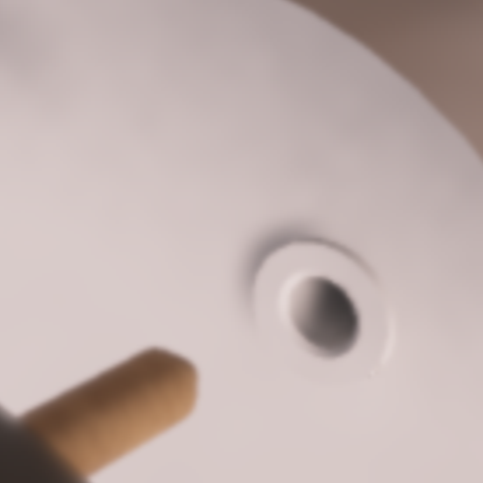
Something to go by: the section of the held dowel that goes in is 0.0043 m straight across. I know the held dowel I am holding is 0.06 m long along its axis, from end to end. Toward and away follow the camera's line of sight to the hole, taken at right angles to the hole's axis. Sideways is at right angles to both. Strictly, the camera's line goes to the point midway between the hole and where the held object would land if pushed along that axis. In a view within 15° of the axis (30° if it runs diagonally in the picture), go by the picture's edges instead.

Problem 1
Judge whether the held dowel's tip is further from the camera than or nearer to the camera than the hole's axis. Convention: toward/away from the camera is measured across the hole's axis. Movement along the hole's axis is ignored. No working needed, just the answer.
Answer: Nearer
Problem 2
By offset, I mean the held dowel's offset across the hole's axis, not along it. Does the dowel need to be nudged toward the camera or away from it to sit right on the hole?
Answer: Away from it
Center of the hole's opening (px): (318,314)
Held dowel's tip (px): (184,373)
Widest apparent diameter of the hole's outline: 79 px
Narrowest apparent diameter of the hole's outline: 62 px
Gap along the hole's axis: 21.6 mm
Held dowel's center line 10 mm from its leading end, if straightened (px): (98,421)
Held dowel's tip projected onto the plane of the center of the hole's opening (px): (334,289)
